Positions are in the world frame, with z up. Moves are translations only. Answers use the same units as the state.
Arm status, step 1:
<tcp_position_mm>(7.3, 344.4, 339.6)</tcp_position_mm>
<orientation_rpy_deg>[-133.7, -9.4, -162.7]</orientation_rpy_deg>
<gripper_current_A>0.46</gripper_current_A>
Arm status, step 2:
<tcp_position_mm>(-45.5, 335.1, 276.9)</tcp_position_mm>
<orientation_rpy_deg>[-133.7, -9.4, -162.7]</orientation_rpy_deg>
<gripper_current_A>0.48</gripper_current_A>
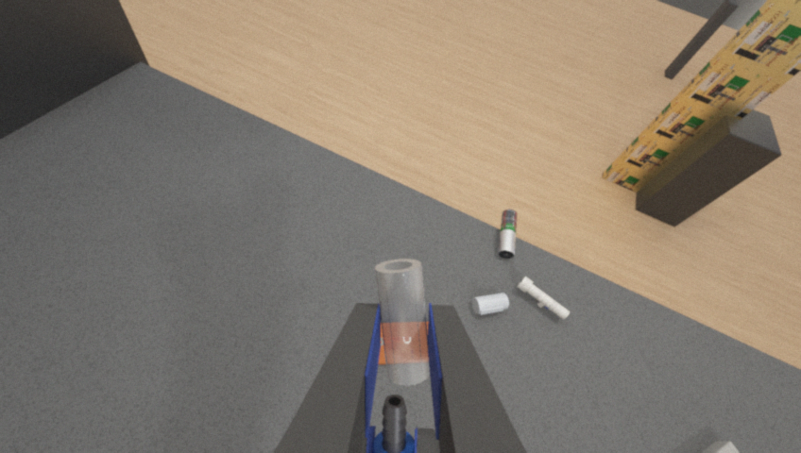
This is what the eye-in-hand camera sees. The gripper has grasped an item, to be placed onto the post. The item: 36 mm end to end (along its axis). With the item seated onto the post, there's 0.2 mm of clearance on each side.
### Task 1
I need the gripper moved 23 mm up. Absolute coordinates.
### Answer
(-45.5, 335.1, 299.9)
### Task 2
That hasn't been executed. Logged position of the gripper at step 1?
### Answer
(7.3, 344.4, 339.6)
